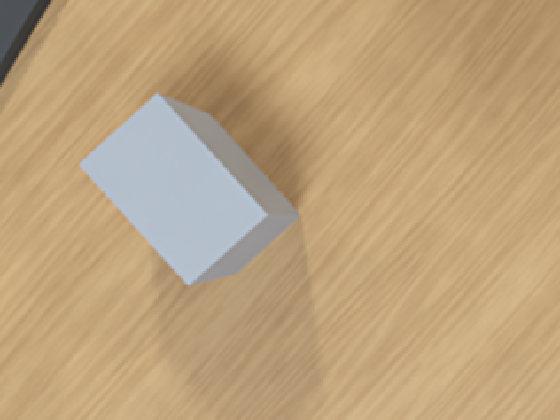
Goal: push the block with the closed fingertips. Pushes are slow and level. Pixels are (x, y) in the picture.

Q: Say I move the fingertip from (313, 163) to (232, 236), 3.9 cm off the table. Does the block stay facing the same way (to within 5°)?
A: No
